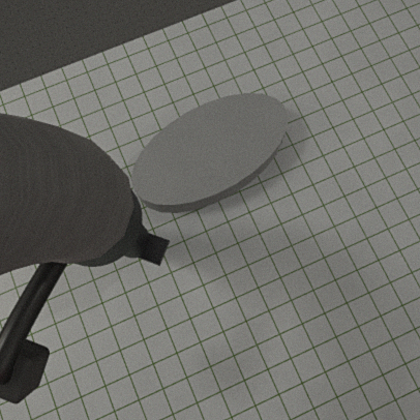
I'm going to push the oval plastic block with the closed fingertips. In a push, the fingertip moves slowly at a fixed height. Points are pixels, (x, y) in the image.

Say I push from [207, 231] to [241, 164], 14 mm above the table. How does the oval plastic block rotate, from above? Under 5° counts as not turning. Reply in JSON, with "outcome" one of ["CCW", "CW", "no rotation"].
{"outcome": "CCW"}
